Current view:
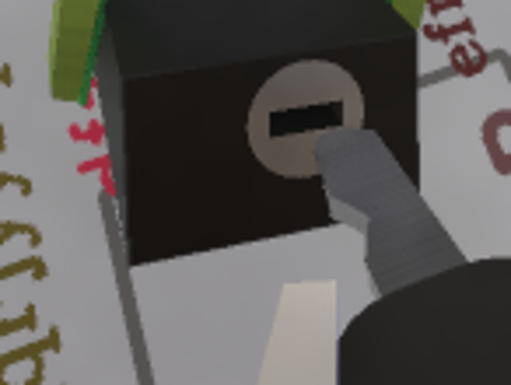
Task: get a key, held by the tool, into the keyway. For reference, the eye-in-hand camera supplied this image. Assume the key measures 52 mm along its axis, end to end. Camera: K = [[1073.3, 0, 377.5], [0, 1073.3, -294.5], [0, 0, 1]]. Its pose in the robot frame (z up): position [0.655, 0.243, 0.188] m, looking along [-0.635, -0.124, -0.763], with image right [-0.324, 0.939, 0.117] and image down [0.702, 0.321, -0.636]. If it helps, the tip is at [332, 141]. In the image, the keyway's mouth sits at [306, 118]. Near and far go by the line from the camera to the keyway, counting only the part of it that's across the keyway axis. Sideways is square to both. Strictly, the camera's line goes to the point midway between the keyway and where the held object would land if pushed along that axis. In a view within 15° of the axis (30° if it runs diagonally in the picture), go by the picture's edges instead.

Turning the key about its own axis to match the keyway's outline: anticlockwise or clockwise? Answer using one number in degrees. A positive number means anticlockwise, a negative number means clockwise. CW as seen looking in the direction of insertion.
-9

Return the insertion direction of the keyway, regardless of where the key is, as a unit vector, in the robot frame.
[-0.55, -0.44, -0.71]

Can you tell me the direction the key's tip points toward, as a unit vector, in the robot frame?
[-0.55, -0.45, -0.71]

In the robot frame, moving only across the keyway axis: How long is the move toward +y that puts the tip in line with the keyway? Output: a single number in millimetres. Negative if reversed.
0

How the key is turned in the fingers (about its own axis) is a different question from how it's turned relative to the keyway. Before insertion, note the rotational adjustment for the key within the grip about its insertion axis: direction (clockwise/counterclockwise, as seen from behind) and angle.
Clockwise, 9°

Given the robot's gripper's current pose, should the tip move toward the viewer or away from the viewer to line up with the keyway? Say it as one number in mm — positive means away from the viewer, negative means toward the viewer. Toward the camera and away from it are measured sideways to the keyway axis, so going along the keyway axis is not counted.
1

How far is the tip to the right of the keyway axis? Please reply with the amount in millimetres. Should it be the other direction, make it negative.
1

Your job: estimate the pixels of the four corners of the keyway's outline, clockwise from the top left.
[268, 112], [342, 99], [343, 125], [269, 138]

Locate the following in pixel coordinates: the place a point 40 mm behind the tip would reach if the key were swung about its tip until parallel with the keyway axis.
[472, 371]

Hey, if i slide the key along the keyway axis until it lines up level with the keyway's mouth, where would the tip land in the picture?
[313, 109]
